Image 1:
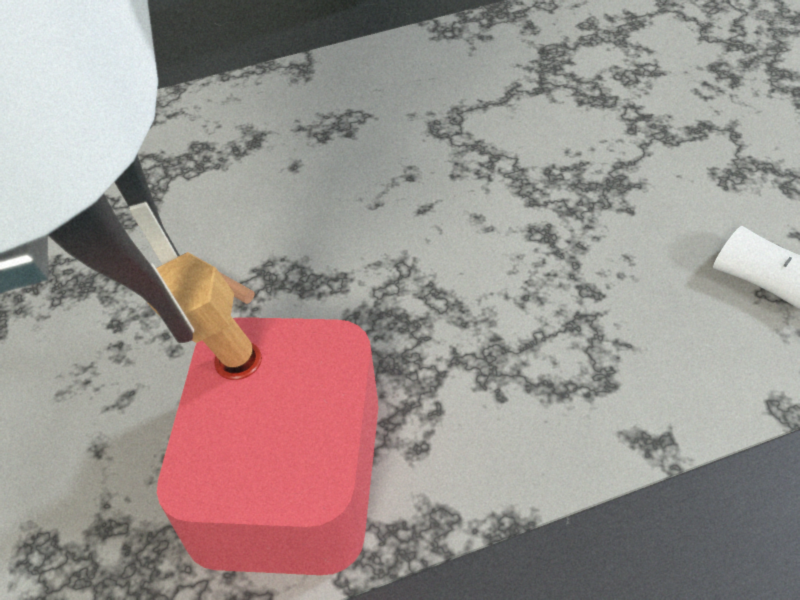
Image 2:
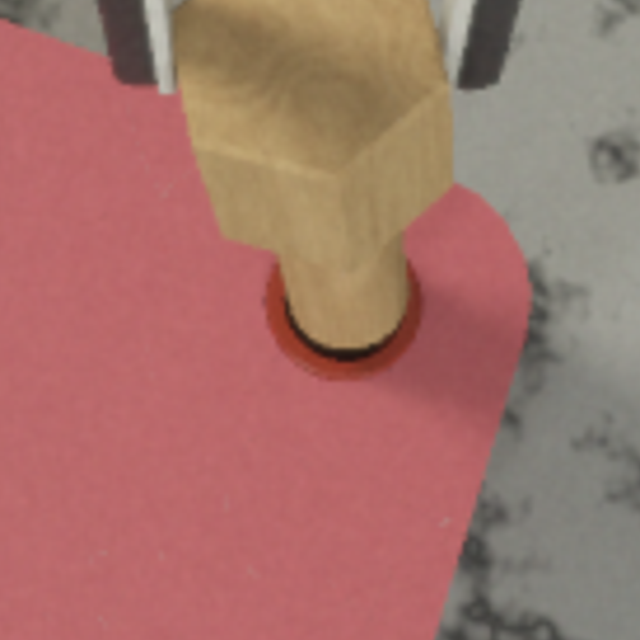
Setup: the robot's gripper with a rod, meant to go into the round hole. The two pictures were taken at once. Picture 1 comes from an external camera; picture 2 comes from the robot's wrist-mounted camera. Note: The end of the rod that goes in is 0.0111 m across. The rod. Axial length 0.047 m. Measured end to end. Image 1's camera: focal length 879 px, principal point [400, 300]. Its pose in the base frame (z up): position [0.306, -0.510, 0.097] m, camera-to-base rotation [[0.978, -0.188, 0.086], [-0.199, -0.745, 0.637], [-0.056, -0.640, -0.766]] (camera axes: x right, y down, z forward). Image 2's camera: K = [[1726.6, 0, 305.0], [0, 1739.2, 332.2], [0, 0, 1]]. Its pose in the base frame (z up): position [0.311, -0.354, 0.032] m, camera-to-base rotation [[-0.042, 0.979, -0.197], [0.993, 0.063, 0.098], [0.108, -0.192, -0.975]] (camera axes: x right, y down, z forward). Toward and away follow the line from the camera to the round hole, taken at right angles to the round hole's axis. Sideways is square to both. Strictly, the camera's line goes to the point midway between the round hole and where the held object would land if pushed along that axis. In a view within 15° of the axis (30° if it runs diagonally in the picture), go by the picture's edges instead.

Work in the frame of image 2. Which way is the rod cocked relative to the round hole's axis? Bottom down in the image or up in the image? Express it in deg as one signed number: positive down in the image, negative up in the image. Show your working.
Bottom at [349, 297]
30 mm back along its center line: [325, 156]
If it were straight, that would be at [401, 213]
The difference has a component of 58.3 px up in the image
At about 12.62 px/mm, that's 58.3 / 12.62 = 4.6 mm
Its tail end leans asin(4.6 / 30) = 9° that way, so its bottom points down in the image
Final answer: 9

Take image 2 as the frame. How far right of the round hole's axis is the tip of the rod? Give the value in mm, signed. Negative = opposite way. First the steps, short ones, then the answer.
Bottom at [349, 297], round hole at [345, 300]
Gap along the axis ≈ 3.1 mm
Pushed straight in, it lands at [345, 304]
Its miss has a component of 0.1 px left
Scale that way ≈ 10.39 px/mm
Offset = 0.1 / 10.39 = 0.0 mm
Final answer: 0.0

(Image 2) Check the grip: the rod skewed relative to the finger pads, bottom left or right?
right

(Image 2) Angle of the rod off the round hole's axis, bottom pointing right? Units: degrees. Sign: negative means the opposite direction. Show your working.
Bottom at [349, 297]
30 mm back along its center line: [325, 156]
If it were straight, that would be at [401, 213]
The difference has a component of 74.3 px left
At about 12.86 px/mm, that's 74.3 / 12.86 = 5.8 mm
Its tail end leans asin(5.8 / 30) = 11° that way, so its bottom points right
Final answer: 11
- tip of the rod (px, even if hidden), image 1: [236, 352]
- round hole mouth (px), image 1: [237, 358]
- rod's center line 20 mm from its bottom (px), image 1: [214, 326]
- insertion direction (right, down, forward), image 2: [-0.11, 0.19, 0.98]
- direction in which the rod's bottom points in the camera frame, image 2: [0.09, 0.34, 0.94]
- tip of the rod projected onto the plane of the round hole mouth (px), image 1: [238, 358]
